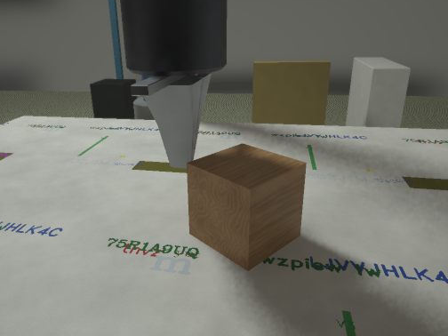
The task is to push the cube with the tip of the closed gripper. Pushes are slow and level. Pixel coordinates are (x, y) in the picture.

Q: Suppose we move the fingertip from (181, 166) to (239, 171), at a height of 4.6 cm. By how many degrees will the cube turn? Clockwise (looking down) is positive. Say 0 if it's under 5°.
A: 16
